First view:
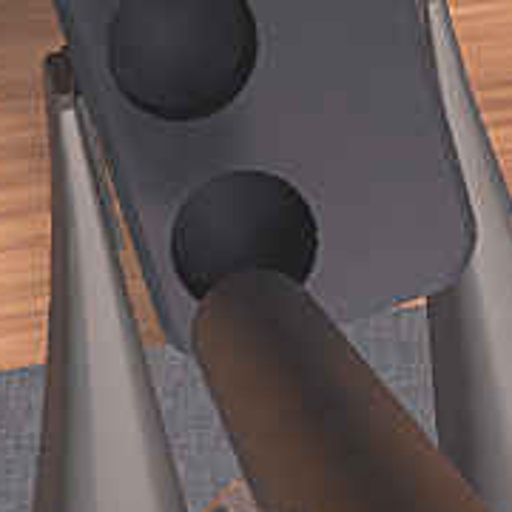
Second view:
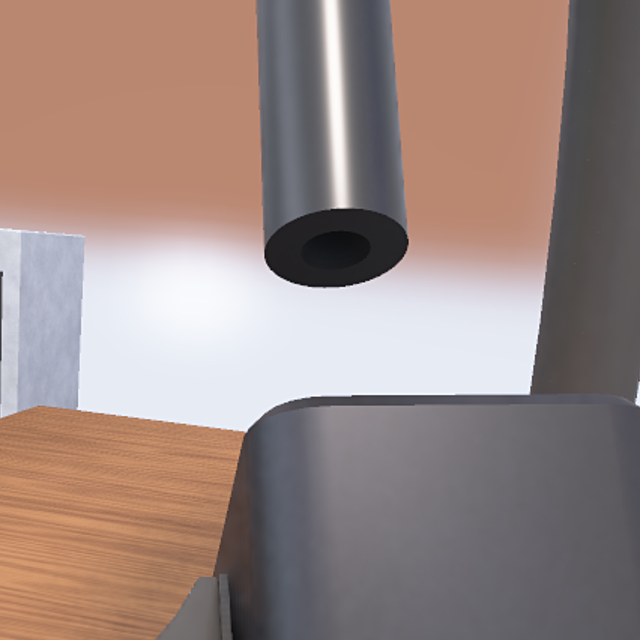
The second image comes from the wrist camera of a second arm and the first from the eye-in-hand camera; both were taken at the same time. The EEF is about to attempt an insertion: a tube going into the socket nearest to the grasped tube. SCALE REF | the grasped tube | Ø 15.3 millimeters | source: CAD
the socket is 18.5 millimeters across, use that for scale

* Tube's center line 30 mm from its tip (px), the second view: [323, 20]
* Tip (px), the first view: [256, 334]
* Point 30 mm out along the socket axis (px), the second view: [342, 200]
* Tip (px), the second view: [335, 250]

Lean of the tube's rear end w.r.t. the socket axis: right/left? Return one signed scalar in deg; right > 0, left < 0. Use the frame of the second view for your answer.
1

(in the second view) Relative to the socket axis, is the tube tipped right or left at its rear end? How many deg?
Right, 1 degree
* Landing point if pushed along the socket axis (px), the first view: [239, 302]
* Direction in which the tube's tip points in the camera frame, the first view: [0.00, -0.26, 0.96]
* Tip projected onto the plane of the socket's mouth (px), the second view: [347, 417]

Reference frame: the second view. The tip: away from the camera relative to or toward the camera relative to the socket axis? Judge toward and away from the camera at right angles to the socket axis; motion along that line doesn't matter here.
Toward

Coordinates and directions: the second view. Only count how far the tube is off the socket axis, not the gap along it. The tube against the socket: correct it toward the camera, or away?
away

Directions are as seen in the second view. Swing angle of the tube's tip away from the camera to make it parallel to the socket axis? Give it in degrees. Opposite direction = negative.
1

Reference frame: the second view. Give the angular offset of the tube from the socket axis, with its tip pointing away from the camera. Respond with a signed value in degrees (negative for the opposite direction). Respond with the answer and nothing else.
-1
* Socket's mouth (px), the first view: [244, 243]
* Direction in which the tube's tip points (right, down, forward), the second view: [0.01, 0.96, -0.26]

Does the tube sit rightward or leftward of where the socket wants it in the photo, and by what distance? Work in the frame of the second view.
Leftward, 1.1 mm

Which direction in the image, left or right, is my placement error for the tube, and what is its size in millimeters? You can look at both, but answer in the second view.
Left, 1.1 mm
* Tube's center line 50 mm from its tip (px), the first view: [324, 446]
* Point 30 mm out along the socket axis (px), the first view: [272, 289]
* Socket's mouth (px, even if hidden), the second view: [359, 441]

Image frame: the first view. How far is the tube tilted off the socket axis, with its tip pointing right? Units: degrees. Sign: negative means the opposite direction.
-1

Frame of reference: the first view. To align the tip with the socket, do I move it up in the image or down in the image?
Up

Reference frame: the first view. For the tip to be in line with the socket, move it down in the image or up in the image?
Up
